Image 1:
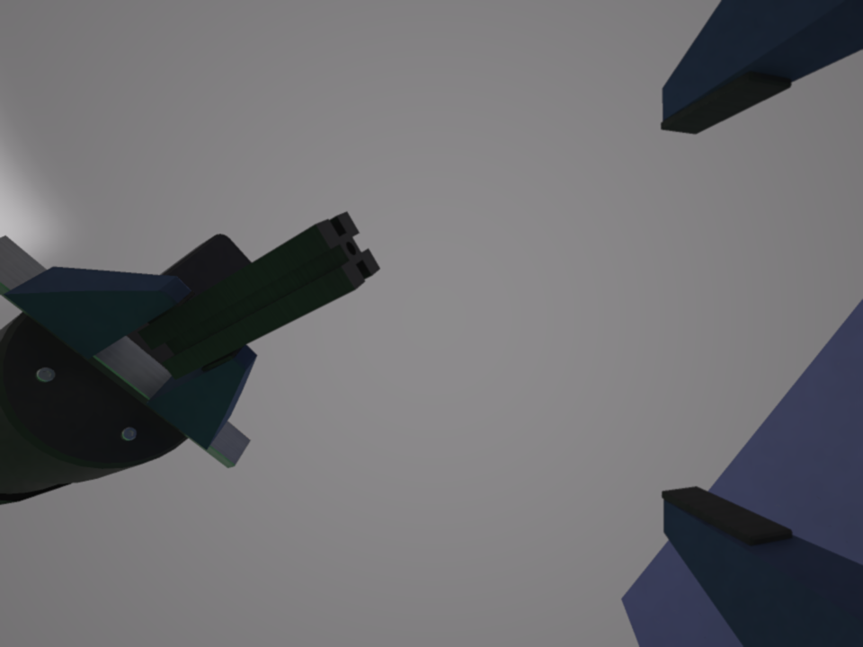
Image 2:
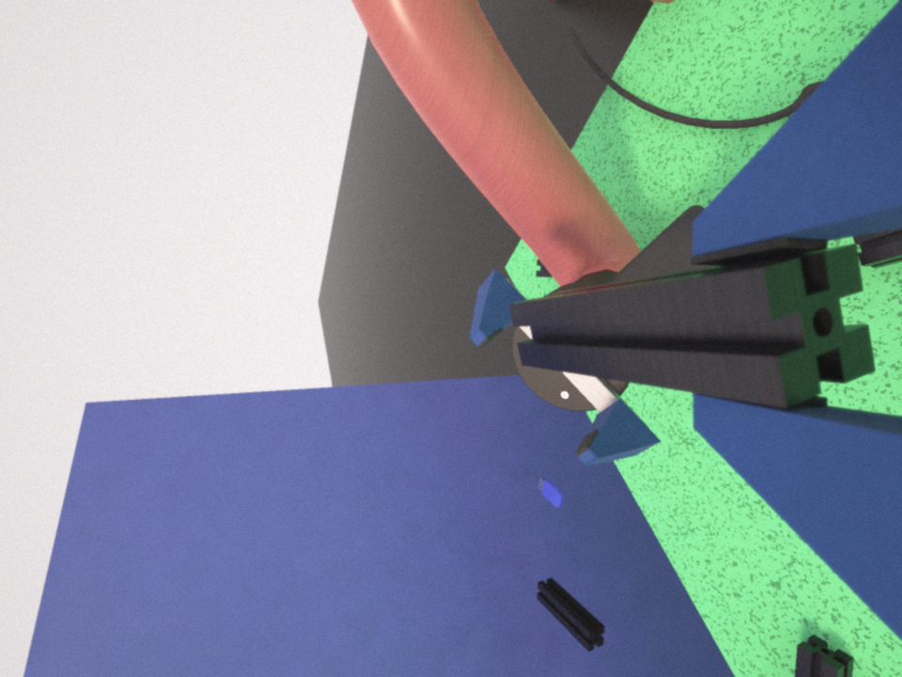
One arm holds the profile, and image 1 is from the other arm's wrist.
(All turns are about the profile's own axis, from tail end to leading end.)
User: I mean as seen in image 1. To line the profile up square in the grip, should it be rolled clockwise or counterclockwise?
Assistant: counterclockwise
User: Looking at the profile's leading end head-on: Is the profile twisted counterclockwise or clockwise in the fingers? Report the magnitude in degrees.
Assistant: clockwise, 13.1°
